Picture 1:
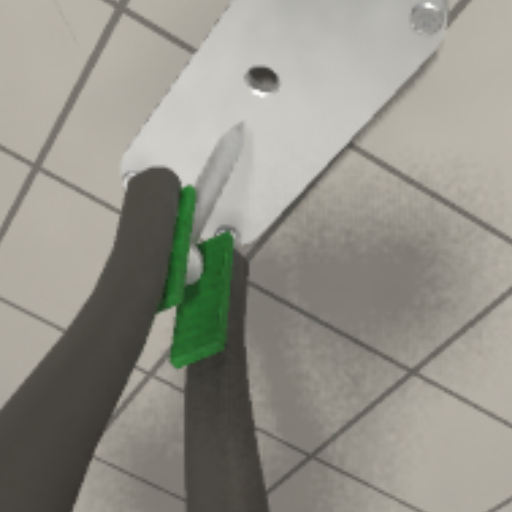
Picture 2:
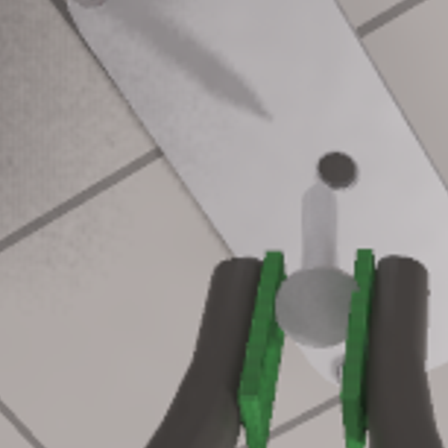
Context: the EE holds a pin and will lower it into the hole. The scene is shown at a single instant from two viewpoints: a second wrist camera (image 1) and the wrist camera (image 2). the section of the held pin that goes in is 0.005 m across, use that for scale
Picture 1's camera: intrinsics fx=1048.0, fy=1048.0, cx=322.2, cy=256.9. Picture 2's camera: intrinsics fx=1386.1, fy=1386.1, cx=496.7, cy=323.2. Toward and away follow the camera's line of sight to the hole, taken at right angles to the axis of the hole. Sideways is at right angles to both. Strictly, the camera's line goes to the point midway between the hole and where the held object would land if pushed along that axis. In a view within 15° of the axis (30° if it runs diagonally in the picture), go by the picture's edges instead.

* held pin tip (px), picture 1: x=243, y=121
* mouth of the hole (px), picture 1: x=262, y=81
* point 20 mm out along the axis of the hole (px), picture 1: x=236, y=145
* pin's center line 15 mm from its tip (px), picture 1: x=218, y=168
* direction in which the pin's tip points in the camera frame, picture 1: [0.24, -0.65, 0.72]
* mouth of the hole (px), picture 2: x=336, y=172
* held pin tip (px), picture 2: x=319, y=181
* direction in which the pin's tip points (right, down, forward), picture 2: [-0.11, -0.47, 0.87]
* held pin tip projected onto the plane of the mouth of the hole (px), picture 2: x=324, y=156
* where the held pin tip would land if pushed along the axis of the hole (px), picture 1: x=255, y=92
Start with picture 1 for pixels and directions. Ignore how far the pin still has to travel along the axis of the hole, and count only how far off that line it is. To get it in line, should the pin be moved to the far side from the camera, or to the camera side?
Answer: To the camera side, 3.2 mm.
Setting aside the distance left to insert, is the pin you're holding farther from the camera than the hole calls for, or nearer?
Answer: Farther
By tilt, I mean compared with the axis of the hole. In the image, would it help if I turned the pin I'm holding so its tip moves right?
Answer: No
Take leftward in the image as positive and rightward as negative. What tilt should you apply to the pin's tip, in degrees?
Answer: 4°
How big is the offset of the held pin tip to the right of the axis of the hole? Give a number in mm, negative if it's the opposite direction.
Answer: -0.5
